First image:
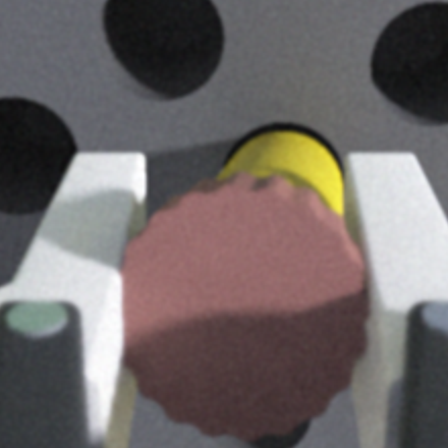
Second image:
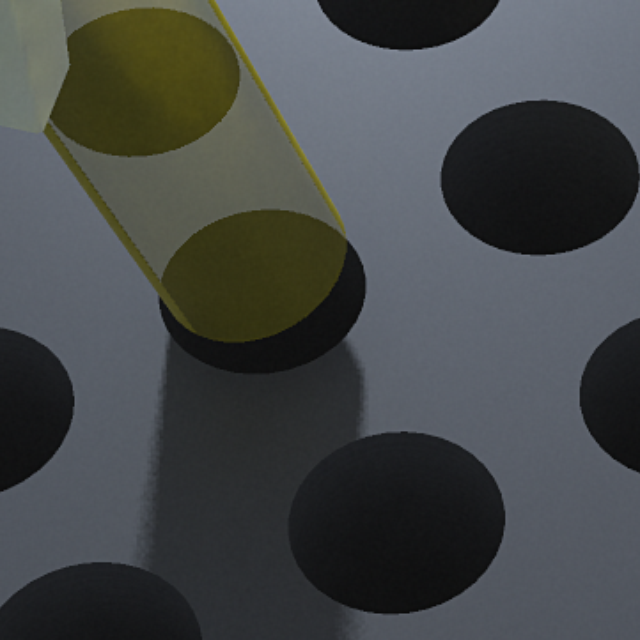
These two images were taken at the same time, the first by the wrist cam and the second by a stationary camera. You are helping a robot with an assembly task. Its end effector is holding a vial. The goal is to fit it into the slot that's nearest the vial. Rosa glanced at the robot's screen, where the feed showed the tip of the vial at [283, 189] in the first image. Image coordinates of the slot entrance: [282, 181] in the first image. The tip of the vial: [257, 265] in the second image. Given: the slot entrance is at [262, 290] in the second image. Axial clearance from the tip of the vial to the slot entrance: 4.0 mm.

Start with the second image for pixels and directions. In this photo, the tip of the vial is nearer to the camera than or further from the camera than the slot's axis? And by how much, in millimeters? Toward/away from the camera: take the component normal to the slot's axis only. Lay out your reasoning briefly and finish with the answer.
The second image: leading end at [257, 265], slot at [262, 290]
The first image: leading end at [283, 189], slot at [282, 181]
Let g be the gap along the axis, d the offset away from the second image's camera, and s the offset to the right in the second image
s ≈ 0.0 mm
In the second image it looks 2.4 mm out along the axis: 0.61 g + 0.8 d = 2.4
In the first image it looks -0.1 mm across the axis (right is positive): 0.95 d + 0.3 s = -0.1
Solving: g = 4.1 mm, d = -0.1 mm
So: 0.1 mm nearer

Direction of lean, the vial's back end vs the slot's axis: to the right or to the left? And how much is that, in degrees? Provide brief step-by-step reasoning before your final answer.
Leading end at [257, 265]
30 mm back along its center line: [134, 75]
If it were straight, that would be at [213, 56]
The difference has a component of 81.1 px to the left
At about 11.79 px/mm, that's 81.1 / 11.79 = 6.9 mm
Its back end leans asin(6.9 / 30) = 13° that way, so its leading end points to the right
So: 13° left
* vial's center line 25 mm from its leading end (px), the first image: [274, 215]
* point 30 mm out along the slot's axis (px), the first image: [291, 256]
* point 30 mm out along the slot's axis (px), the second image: [219, 86]
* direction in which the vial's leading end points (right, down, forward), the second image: [0.18, 0.48, 0.86]
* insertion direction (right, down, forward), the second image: [-0.04, 0.53, 0.85]
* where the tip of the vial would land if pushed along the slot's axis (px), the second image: [262, 290]
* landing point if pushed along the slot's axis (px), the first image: [282, 181]

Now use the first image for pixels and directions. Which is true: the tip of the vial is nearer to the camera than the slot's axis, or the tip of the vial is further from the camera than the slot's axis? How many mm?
0.0 mm

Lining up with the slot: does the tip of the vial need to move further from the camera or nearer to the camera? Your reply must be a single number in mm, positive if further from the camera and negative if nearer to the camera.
0.0
